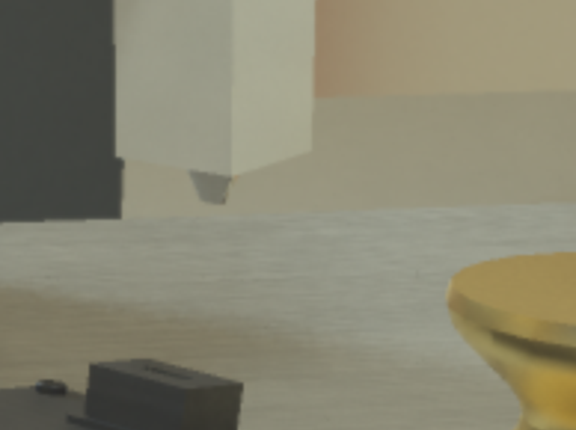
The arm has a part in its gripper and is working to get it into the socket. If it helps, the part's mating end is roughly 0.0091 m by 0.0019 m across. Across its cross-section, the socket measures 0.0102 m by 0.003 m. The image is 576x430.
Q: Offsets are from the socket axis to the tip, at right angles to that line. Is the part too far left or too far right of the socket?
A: right

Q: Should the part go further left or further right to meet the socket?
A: left

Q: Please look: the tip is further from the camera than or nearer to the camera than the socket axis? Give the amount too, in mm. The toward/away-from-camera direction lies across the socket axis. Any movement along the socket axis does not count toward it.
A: Unclear from this view: somewhere between 10.0 mm nearer and 2.0 mm further. A closer look or another angle would help.
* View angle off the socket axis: 79.8°
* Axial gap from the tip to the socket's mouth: 28.7 mm
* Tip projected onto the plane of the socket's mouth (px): [189, 379]

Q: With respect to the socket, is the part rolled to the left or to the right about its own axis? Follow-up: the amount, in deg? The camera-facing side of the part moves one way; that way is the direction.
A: 1.6° right
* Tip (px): [212, 202]
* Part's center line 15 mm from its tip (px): [213, 109]

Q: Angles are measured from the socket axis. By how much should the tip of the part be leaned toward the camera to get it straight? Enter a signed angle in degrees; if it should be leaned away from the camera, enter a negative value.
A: 9.0°

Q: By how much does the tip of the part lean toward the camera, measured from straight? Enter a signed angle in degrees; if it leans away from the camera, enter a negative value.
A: -9.0°
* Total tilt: 11.1°
